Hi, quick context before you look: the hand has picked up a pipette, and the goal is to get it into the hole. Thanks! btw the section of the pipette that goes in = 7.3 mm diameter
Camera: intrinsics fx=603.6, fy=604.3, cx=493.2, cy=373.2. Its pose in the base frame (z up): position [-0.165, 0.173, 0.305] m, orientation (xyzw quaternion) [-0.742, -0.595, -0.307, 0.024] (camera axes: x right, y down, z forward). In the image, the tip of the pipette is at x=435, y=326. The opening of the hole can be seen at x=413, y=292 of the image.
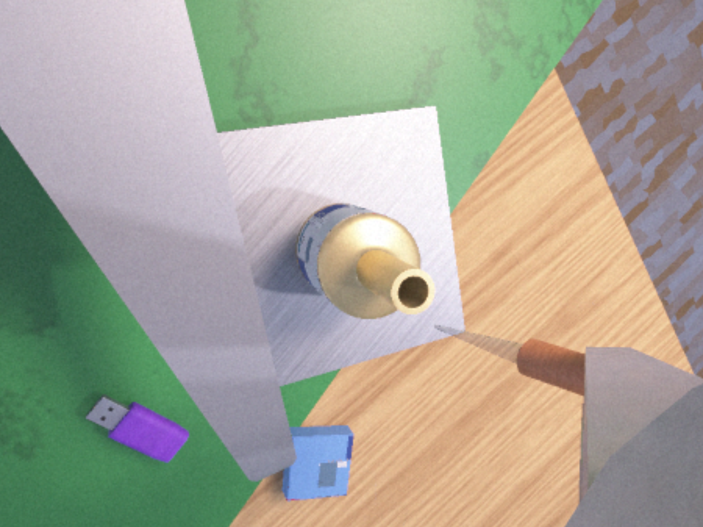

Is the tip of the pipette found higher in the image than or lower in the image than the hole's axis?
lower

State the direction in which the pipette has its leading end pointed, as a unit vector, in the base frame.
[-0.08, -0.36, -0.93]

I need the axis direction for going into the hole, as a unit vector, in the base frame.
[0.00, 0.00, -1.00]

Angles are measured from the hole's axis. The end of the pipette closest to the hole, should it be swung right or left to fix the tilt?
It should be swung right.

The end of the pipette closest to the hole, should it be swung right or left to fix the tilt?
It should be swung right.

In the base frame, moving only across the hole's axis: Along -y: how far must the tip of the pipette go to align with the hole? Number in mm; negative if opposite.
2.6

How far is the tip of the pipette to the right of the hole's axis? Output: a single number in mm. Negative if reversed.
3.9
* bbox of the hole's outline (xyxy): [397, 275, 428, 308]
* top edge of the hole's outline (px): x=412, y=275
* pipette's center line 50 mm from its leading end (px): x=550, y=364
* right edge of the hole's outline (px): x=428, y=290
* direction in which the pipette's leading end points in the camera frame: [-0.77, -0.28, 0.57]
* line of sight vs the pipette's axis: 48.5 deg
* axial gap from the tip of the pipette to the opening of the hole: 9.7 mm
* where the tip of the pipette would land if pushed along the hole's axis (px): x=424, y=319
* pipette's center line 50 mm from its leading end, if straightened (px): x=505, y=372
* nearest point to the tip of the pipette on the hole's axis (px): x=424, y=298
